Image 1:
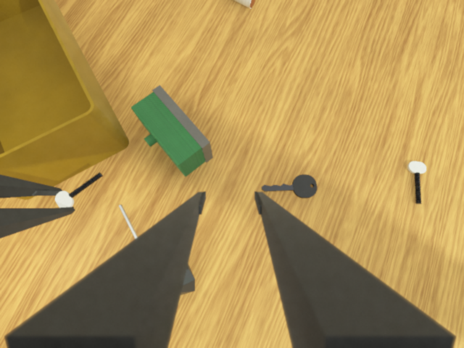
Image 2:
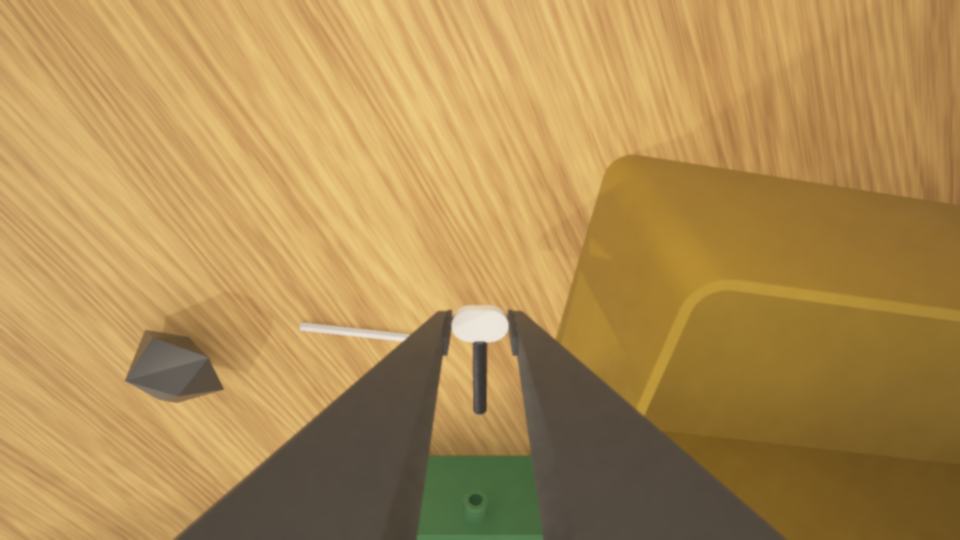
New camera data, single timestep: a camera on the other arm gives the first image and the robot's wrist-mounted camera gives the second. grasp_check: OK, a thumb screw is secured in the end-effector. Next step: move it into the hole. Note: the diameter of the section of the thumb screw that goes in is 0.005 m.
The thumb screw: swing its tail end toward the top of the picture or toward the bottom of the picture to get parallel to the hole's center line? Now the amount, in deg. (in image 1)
0 degrees
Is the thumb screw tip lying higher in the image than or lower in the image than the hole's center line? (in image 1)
higher
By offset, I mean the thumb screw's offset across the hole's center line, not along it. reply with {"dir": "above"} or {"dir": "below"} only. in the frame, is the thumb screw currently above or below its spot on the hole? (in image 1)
{"dir": "above"}
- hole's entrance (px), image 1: [146, 143]
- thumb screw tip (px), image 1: [101, 174]
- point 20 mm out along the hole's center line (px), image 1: [129, 155]
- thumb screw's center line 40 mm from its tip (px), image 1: [62, 202]
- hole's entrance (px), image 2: [475, 499]
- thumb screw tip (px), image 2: [480, 410]
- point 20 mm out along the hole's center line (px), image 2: [475, 466]
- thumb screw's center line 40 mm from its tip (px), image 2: [480, 317]
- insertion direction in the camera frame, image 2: [0.00, 0.86, 0.52]
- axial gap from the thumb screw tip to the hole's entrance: 49.5 mm
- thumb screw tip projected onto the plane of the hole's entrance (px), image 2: [480, 499]
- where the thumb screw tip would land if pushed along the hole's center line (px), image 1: [146, 141]
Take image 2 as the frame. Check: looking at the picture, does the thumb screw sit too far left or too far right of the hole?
Too far right
